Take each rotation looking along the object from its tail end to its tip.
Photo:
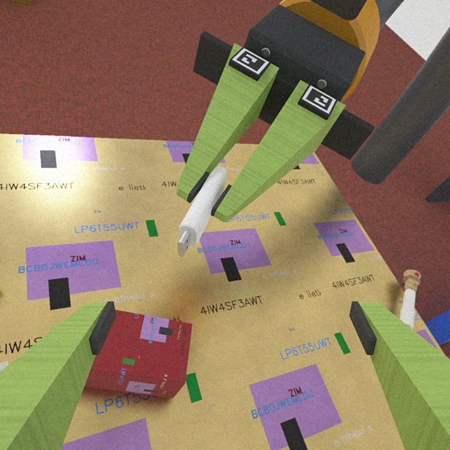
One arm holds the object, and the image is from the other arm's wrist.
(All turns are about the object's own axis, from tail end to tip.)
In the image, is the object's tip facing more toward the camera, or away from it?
toward
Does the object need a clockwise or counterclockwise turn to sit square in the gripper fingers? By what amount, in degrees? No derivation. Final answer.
counterclockwise, 14°
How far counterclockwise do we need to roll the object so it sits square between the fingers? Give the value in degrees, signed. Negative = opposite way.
14
